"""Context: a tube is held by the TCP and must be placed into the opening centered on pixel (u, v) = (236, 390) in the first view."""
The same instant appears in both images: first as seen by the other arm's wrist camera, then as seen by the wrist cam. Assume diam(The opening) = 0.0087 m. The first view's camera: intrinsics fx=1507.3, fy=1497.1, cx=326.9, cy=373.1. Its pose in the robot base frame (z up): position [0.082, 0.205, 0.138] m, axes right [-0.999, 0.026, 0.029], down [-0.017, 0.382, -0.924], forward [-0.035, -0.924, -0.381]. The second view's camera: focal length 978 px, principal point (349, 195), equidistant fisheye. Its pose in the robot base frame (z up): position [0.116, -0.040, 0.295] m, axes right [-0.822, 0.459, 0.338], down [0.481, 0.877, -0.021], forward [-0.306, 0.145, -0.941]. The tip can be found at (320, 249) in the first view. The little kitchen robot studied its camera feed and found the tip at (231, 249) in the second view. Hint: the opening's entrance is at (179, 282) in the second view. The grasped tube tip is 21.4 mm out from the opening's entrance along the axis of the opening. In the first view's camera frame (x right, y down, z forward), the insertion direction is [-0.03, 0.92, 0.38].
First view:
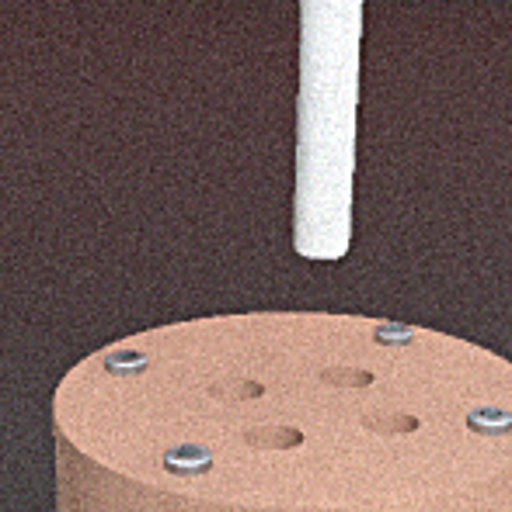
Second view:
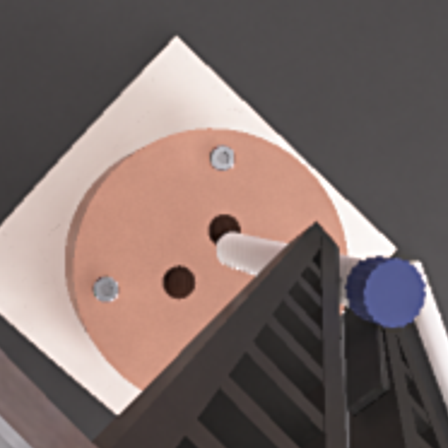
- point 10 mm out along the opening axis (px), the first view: (236, 328)
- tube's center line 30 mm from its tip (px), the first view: (329, 48)
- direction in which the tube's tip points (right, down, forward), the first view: [-0.04, 0.90, 0.43]
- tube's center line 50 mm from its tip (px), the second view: (300, 268)
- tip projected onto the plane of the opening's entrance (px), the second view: (213, 246)
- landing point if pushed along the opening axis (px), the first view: (317, 382)
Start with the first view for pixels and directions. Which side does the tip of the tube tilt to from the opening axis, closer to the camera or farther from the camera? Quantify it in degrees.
farther, 3°
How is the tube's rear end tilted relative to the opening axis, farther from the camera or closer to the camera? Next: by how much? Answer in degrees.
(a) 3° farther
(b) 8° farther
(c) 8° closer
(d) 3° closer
d
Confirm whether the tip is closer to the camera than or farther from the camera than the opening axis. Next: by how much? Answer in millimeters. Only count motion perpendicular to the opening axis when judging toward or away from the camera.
farther, 3.5 mm
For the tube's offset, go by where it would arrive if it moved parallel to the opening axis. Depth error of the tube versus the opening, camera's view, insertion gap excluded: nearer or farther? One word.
farther
